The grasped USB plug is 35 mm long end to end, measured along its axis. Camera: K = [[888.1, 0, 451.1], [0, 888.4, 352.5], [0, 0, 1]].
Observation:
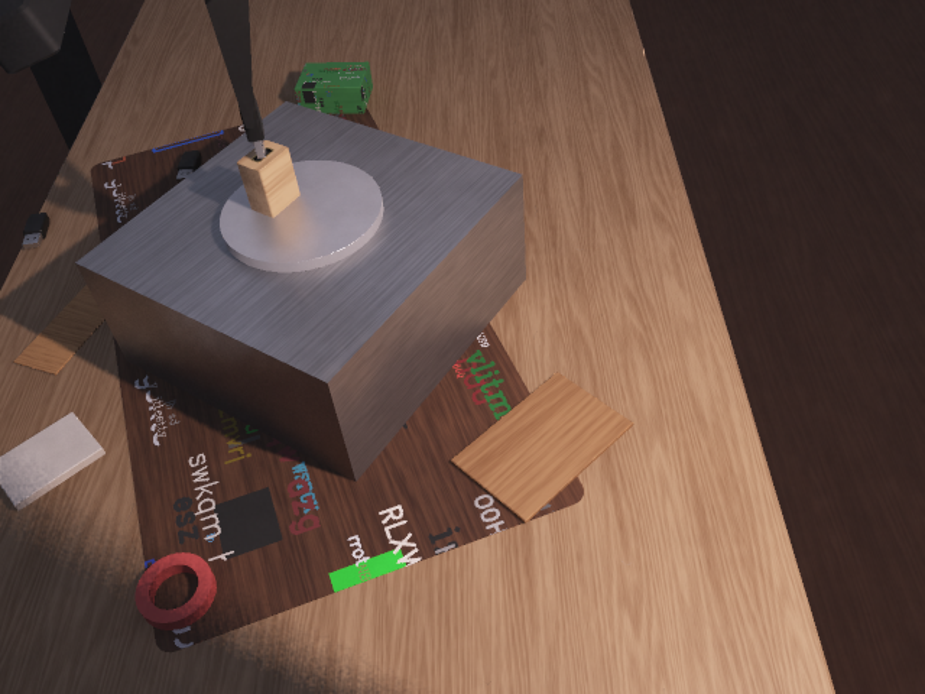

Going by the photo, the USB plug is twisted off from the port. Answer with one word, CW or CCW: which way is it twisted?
CCW
